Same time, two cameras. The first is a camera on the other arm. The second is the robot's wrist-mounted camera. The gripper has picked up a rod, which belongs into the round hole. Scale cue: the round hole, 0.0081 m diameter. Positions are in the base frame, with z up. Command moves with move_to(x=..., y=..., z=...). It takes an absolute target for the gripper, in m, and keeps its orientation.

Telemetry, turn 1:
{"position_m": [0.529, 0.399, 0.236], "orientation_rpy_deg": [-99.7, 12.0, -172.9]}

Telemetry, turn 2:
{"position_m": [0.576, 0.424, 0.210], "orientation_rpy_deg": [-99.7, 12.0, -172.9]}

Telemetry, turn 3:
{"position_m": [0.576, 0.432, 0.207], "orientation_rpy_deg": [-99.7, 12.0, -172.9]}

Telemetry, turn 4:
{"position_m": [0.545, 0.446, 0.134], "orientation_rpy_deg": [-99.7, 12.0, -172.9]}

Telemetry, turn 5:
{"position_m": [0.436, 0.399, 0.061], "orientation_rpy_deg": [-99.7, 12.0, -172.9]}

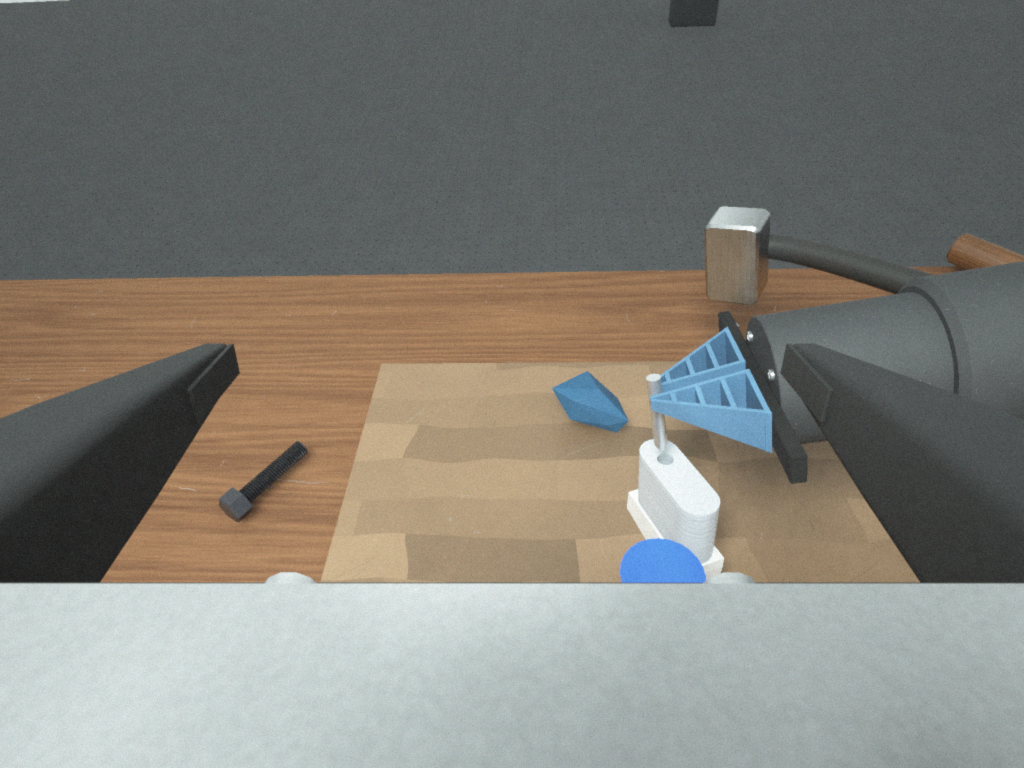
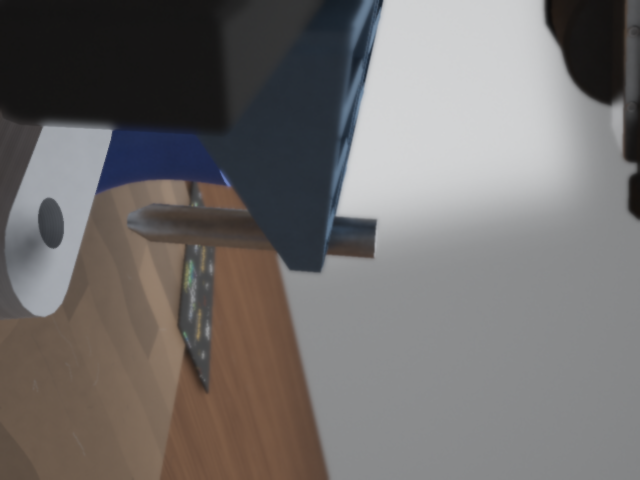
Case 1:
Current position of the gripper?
[0.436, 0.399, 0.061]

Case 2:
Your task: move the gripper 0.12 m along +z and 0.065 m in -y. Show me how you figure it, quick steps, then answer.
Now at [0.436, 0.399, 0.061]
Move by [0.000, -0.065, 0.120]
x: 0.436 + 0.000 = 0.436
y: 0.399 - 0.065 = 0.334
z: 0.061 + 0.120 = 0.181
Answer: move_to(x=0.436, y=0.334, z=0.181)
